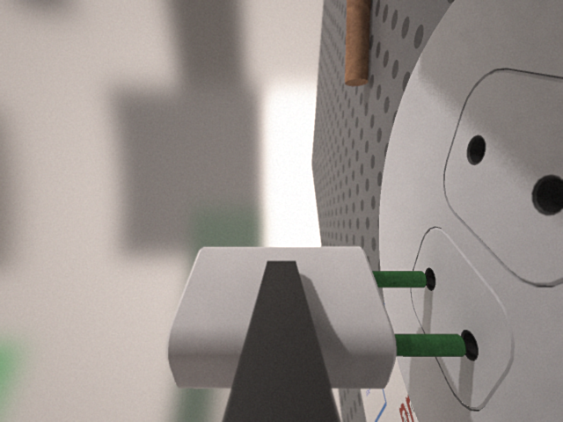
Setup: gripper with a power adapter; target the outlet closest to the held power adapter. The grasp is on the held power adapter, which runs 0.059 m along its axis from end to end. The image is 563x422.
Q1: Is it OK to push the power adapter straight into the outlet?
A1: Yes. It's lined up and straight, so guide it straight in.
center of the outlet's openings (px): [447, 308]
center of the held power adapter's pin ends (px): [440, 308]
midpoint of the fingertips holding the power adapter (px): [281, 296]
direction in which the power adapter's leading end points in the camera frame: [1.00, 0.00, -0.01]
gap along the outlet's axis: 1.4 mm
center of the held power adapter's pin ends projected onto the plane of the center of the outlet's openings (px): [446, 308]
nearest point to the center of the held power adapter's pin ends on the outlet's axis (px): [441, 308]
